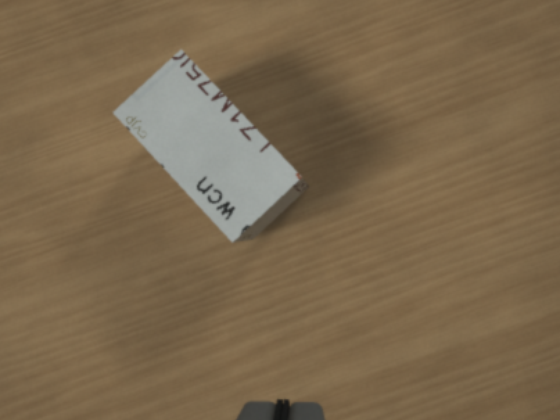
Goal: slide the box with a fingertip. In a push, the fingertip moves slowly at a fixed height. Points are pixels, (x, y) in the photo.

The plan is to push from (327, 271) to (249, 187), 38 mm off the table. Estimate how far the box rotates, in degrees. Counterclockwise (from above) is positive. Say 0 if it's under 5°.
0
